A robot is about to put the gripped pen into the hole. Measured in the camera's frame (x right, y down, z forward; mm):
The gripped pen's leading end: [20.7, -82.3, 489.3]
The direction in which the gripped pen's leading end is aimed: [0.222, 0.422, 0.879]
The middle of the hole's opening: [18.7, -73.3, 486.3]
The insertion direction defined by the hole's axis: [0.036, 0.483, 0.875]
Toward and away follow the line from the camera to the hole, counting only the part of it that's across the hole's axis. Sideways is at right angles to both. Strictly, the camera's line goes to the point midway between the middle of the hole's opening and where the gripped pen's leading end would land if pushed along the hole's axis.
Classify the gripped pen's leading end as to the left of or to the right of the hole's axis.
Right
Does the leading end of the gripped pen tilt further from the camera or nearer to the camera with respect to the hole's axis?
Further
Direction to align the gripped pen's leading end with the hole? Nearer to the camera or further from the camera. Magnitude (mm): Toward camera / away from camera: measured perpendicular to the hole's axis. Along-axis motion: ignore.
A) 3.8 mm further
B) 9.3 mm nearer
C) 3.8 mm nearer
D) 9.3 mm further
B
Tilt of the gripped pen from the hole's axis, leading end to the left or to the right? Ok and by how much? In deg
Right, 11°
